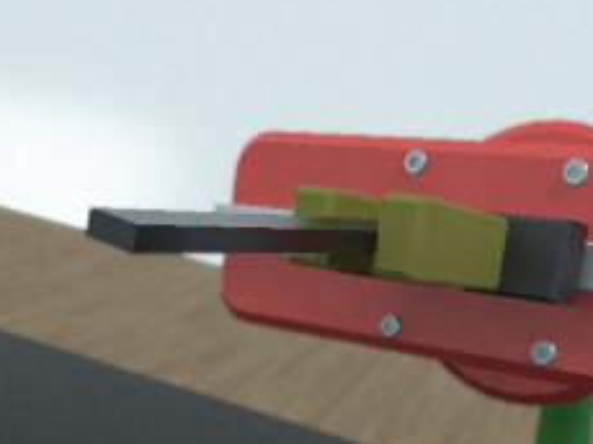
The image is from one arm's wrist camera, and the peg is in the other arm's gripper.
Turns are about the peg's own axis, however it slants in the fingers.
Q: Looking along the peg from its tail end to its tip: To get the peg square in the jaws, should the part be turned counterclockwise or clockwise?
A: Clockwise
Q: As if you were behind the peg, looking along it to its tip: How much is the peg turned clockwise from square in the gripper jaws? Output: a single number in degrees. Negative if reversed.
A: -9
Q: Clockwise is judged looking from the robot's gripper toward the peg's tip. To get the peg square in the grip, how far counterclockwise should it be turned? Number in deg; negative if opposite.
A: -9
